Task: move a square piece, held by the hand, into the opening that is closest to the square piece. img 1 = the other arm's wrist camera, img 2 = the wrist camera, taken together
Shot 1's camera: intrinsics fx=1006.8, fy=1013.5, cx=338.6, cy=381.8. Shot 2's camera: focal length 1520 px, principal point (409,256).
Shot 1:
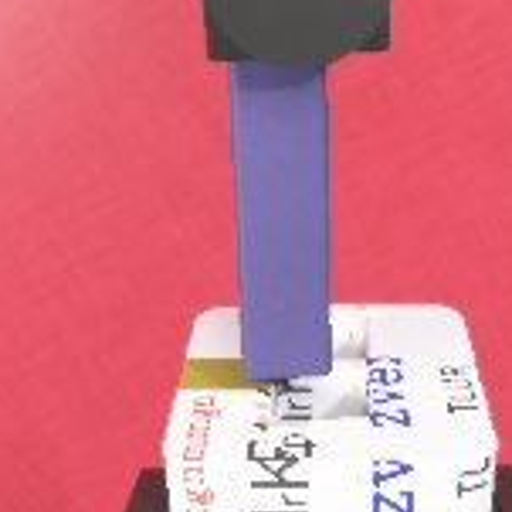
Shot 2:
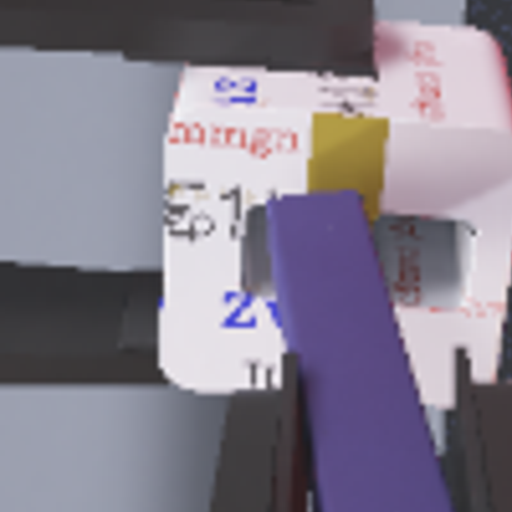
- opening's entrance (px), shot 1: (322,392)
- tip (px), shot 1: (285,364)
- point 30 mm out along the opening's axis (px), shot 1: (319,176)
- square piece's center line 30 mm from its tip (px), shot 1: (277,138)
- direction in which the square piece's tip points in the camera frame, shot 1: [0.01, 0.93, 0.37]
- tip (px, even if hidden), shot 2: (315,233)
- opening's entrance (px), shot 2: (294,254)
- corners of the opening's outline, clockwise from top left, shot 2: (245,204), (350,212), (342,302), (240,295)
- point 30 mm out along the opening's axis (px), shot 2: (287,382)
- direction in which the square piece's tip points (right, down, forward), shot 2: [-0.16, -0.47, 0.87]
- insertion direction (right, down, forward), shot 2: [-0.04, -0.47, 0.88]
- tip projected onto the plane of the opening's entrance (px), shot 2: (315,221)
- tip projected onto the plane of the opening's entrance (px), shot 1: (286,384)
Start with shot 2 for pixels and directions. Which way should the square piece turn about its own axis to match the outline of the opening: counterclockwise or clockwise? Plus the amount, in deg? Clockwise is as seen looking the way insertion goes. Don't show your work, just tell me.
clockwise, 7°
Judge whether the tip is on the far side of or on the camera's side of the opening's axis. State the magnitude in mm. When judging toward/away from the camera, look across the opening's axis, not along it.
camera's side, 5 mm
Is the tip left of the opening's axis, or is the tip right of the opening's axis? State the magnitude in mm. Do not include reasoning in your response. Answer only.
right, 2 mm
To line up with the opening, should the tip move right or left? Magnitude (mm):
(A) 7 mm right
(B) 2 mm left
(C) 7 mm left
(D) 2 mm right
B
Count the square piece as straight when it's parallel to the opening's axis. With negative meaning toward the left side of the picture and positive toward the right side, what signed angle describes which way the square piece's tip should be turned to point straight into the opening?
+7°
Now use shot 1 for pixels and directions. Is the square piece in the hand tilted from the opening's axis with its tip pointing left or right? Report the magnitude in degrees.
0°
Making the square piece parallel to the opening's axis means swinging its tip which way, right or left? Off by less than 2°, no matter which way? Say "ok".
ok
